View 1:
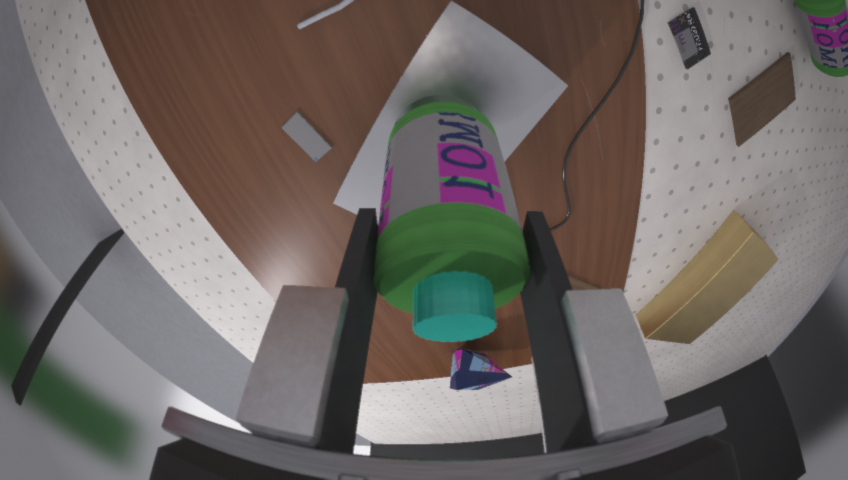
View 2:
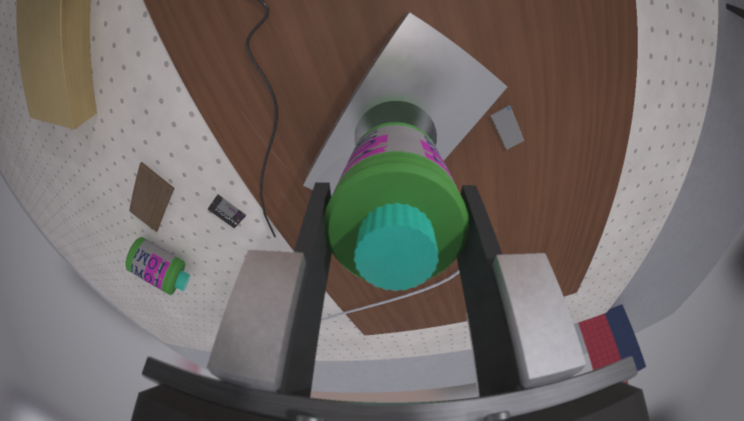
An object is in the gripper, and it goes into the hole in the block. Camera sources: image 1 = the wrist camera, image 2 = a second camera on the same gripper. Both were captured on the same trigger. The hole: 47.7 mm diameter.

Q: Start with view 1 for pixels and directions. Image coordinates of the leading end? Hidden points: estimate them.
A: [442, 146]

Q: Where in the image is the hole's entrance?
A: [440, 141]

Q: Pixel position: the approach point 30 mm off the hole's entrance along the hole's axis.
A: [441, 170]

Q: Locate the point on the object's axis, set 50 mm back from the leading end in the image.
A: [449, 241]

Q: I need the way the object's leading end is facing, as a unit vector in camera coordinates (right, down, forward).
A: [-0.01, -0.81, 0.58]

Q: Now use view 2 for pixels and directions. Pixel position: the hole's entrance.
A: [395, 139]

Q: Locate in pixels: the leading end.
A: [395, 164]

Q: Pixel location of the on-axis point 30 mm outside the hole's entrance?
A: [398, 167]

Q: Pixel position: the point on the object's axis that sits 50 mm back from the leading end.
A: [396, 209]

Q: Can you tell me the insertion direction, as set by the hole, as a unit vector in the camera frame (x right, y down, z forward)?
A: [0.03, -0.66, 0.75]

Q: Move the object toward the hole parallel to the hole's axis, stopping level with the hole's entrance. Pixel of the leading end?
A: [394, 148]

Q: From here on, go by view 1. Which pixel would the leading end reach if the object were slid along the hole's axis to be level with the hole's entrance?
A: [442, 130]

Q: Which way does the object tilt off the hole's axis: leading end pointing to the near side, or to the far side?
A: near side

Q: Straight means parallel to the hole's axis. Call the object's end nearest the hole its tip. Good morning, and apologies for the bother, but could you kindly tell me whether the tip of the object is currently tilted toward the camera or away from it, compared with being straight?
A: Toward

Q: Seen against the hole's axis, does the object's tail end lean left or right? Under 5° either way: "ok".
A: ok

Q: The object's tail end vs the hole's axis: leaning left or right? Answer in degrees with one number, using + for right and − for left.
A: 1

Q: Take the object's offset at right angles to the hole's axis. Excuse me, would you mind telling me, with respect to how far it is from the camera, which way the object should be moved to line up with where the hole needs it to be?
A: Farther from the camera

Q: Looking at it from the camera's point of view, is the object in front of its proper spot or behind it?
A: front

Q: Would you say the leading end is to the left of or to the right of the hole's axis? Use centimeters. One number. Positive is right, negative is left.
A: 0.09

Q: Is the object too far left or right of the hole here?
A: right
